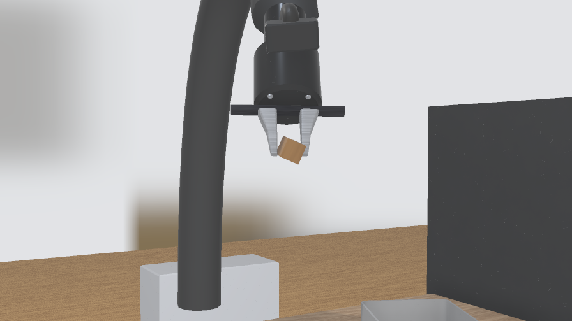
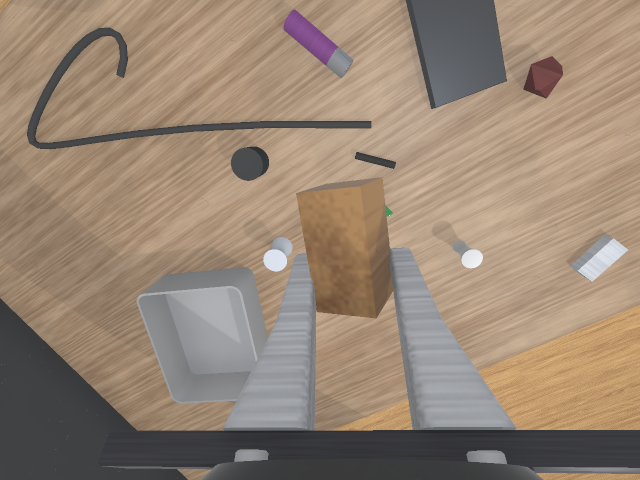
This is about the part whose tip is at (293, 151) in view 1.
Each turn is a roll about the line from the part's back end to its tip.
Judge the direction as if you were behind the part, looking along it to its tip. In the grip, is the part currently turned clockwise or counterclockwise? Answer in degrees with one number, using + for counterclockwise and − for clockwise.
23
